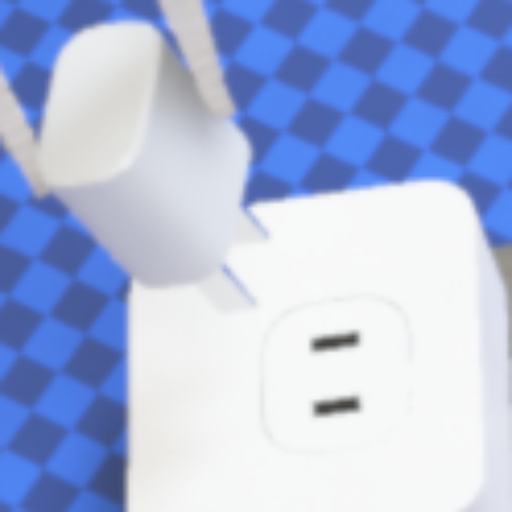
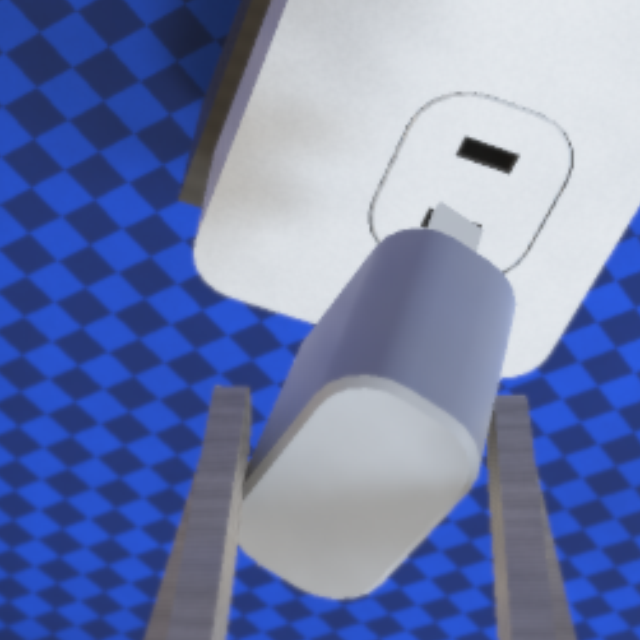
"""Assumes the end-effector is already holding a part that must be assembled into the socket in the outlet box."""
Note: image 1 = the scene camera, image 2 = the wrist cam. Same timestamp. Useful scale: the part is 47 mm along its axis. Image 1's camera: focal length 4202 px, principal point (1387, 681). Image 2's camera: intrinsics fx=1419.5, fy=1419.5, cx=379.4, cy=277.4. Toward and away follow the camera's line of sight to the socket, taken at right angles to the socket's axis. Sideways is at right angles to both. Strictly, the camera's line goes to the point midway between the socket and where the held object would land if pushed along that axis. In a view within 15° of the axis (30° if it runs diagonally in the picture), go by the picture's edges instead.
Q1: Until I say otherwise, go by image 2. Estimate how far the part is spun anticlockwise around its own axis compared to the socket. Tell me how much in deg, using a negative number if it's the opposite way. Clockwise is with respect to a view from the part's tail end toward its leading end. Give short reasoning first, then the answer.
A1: Across its leading end, its midline runs from (409, 239) to (451, 266)
Matched to the socket, that would run from (407, 242) to (454, 263)
So it's rolled about 10° clockwise
=> -10
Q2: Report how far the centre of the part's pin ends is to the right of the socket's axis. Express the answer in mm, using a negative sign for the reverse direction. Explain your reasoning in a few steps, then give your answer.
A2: Leading end at (431, 253), socket at (469, 191)
Gap along the axis ≈ 23.8 mm
Pushed straight in, it lands at (428, 151)
Its miss has a component of 38.7 px to the left
Scale that way ≈ 7.21 px/mm
Offset = 38.7 / 7.21 = 5.4 mm
=> -5.4
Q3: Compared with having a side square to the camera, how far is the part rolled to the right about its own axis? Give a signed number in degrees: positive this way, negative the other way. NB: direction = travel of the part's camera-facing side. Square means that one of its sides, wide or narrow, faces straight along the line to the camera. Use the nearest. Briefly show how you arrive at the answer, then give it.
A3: Across its leading end, its midline runs from (409, 239) to (451, 266)
Square to the camera, that would run from (406, 244) to (455, 261)
So it's rolled about 17° to the right
=> 17
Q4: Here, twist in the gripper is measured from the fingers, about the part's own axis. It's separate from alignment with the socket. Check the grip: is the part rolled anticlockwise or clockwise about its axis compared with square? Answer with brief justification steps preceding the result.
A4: Across its leading end, its midline runs from (409, 239) to (451, 266)
Square in the fingers, that would run from (406, 249) to (456, 256)
So it's rolled about 30° clockwise
=> clockwise
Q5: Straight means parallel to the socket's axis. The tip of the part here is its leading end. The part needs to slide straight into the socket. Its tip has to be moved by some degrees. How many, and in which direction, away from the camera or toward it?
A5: 5 degrees, toward the camera.
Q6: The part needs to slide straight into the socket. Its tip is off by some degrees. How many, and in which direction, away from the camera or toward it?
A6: 5 degrees, away from the camera.
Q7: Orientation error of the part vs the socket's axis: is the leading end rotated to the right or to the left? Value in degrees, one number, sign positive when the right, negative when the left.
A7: 10
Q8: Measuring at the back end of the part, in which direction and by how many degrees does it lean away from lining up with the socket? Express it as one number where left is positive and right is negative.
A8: +10°
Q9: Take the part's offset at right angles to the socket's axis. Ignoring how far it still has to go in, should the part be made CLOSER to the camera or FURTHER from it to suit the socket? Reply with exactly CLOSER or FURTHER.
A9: FURTHER
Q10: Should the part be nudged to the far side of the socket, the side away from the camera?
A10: Yes
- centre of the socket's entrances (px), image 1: (335, 374)
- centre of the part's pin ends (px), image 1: (247, 275)
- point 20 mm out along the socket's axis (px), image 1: (302, 302)
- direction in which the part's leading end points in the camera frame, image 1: [0.24, 0.47, 0.85]
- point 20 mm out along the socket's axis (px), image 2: (474, 276)
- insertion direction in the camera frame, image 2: [0.02, -0.60, 0.80]
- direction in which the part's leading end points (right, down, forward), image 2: [0.20, -0.52, 0.83]
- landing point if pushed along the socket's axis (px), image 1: (287, 361)
